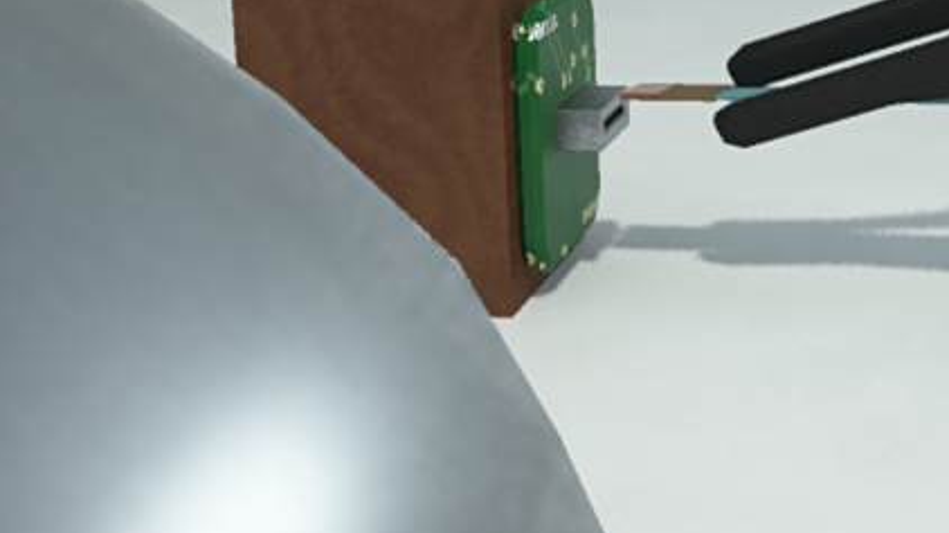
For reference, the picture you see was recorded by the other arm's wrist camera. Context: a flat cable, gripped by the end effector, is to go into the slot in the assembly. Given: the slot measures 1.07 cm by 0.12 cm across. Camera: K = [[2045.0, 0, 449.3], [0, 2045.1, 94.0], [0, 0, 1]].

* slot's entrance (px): (615, 117)
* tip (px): (630, 91)
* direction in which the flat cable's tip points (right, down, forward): [-0.95, -0.02, 0.30]
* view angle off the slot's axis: 77.5°
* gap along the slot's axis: 2 mm
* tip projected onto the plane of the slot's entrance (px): (613, 91)

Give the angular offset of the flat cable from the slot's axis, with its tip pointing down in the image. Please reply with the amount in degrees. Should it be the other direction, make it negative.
-0.4

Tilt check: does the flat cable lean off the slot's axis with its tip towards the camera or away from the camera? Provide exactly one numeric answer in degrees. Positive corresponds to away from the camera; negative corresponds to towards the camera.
0.6

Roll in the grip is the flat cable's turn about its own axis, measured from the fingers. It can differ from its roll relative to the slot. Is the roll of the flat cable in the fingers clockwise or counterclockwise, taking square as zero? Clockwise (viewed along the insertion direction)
clockwise
